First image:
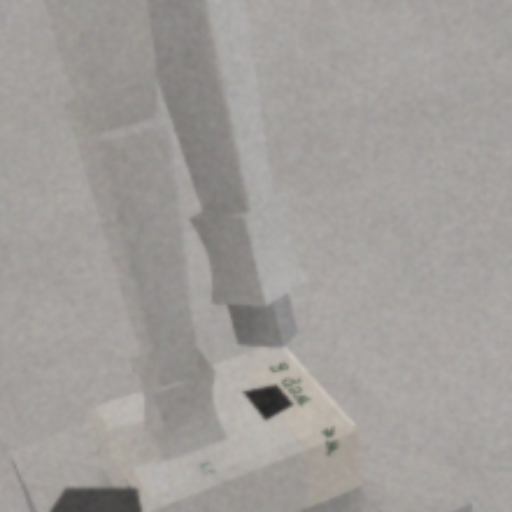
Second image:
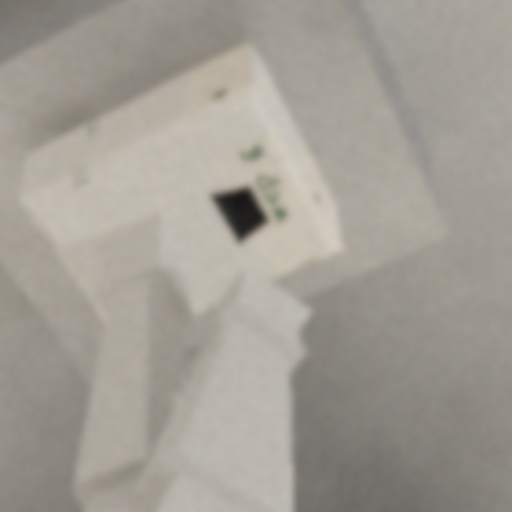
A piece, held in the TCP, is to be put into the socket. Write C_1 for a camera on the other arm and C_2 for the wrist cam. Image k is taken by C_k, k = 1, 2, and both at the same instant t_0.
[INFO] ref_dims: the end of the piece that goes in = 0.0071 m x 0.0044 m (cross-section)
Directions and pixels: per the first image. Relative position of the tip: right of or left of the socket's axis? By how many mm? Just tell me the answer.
Right, 1.2 mm
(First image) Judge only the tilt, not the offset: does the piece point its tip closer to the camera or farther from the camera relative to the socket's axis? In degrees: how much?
Closer, 15°
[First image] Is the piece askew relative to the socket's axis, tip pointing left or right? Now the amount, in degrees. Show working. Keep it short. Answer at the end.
Tip at x=271, y=339
30 mm back along its center line: x=208, y=84
If it were straight, that would be at x=239, y=99
The difference has a component of 28.7 px left
At about 9.5 px/mm, that's 28.7 / 9.5 = 3.0 mm
Its tail end leans asin(3.0 / 30) = 6° that way, so its tip points right
So: Right, 6°
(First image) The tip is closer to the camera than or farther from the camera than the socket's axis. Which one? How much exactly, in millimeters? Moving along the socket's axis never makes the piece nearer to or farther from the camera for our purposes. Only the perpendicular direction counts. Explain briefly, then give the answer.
The first image: tip at x=271, y=339, socket at x=269, y=400
The second image: tip at x=260, y=297, socket at x=242, y=211
Let g be the gap along the axis, d the offset away from the first image's camera, and s the offset to the right in the first image
s ≈ 1.2 mm
In the first image it looks 7.2 mm out along the axis: 0.79 g + 0.61 d = 7.2
In the second image it looks 9.0 mm out along the axis: 0.52 g - 0.85 d - 0.05 s = 9.0
Solving: g = 11.8 mm, d = -3.5 mm
So: Closer, 3.5 mm
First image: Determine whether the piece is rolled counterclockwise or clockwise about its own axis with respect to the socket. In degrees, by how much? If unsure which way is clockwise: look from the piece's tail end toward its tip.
Counterclockwise, 30°
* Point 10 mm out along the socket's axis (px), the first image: x=260, y=336
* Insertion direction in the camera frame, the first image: [0.07, 0.74, 0.67]
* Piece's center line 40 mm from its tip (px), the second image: x=218, y=474
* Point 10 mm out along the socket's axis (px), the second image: x=245, y=262
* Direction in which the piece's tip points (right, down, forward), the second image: [0.13, -0.51, 0.85]
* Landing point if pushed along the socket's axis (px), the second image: x=256, y=237
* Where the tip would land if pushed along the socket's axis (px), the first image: x=281, y=415
